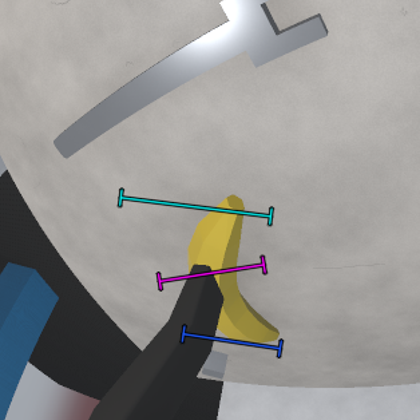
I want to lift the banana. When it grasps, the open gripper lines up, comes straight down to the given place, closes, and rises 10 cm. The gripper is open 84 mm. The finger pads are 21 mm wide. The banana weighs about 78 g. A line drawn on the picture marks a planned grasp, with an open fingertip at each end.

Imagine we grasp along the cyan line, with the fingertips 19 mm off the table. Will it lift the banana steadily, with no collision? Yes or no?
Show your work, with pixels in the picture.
Open fingertips: [120, 197] and [270, 216]
Way in: clear.
Between the pads: nothing. They close 5 mm short of it.
Answer: No
